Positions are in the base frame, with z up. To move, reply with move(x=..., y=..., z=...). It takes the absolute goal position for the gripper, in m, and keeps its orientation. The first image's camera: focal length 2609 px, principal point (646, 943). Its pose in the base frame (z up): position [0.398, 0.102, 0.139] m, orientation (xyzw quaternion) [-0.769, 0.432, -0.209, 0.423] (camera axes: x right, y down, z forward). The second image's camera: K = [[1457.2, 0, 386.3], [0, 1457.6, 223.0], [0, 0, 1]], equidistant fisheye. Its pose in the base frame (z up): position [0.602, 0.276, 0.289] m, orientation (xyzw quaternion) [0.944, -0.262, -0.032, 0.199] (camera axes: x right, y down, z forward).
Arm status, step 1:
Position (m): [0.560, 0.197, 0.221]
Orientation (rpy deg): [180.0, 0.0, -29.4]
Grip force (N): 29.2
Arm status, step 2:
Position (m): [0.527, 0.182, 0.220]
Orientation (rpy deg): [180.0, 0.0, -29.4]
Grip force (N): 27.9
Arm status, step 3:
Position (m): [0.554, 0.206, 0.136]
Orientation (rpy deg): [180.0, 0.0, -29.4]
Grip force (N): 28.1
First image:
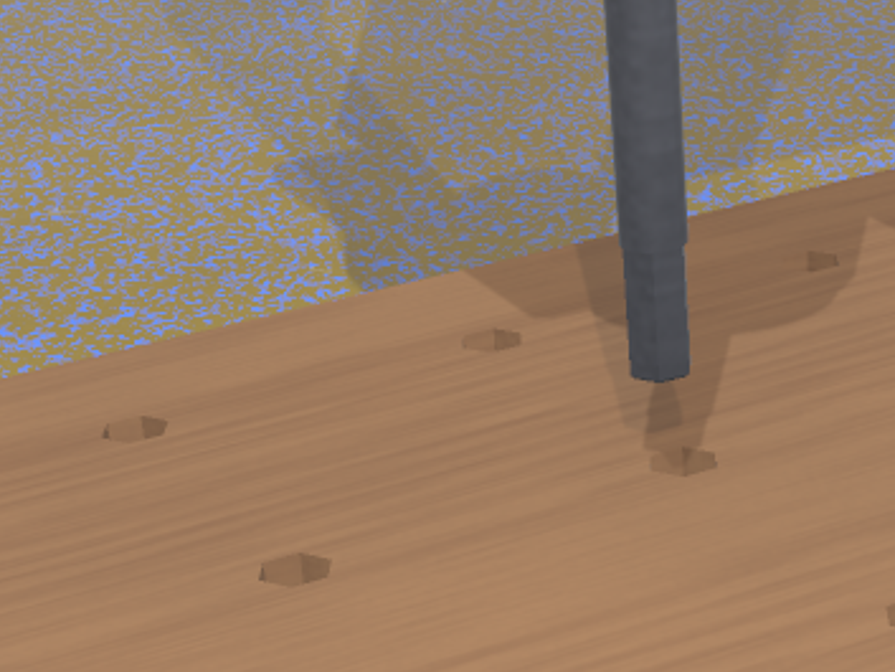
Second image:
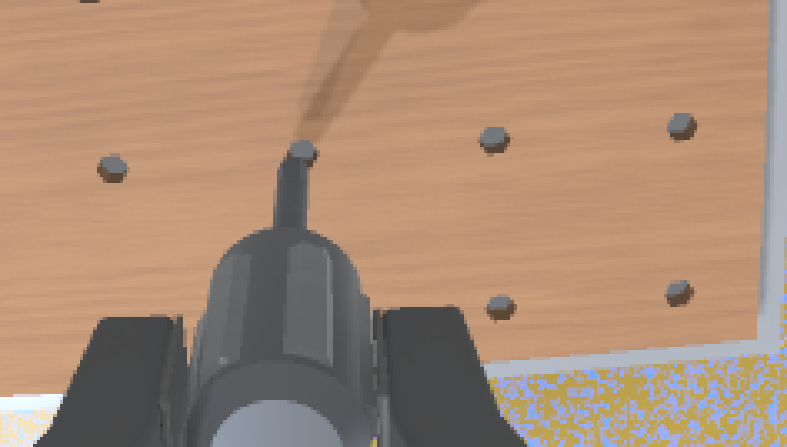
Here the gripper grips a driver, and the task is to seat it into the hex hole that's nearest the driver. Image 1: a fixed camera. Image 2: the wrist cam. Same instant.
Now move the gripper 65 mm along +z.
move(x=0.554, y=0.206, z=0.201)

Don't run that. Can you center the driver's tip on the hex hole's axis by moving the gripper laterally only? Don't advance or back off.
move(x=0.555, y=0.205, z=0.136)

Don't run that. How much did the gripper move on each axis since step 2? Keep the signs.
[0.027, 0.024, -0.084]
